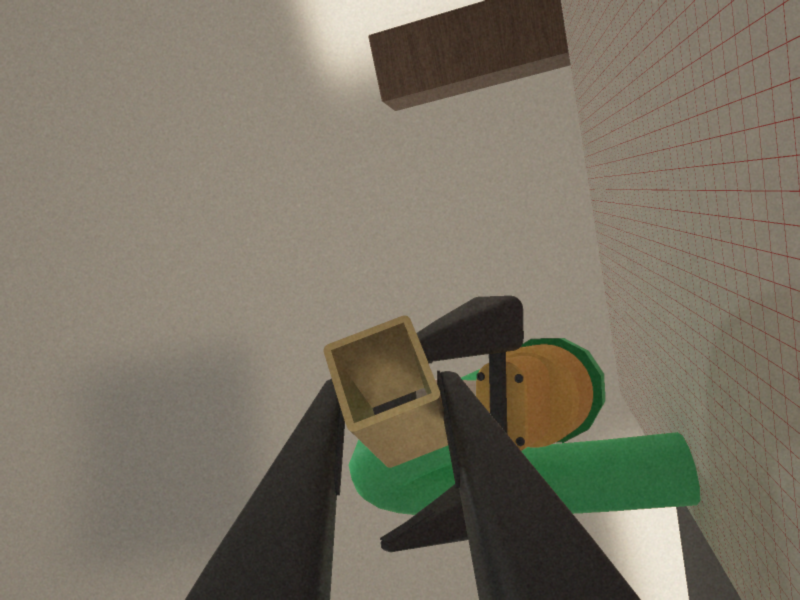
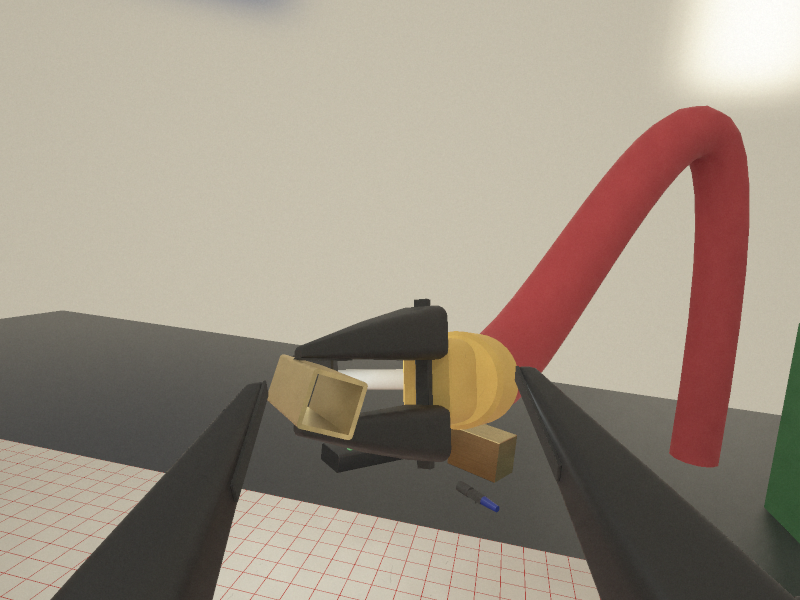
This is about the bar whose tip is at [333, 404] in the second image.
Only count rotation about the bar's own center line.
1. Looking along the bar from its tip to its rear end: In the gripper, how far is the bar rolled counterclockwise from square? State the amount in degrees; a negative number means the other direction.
-16
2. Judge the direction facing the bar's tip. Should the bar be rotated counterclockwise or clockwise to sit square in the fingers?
counterclockwise
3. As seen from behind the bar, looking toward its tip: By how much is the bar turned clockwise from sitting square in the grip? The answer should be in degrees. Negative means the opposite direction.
-16
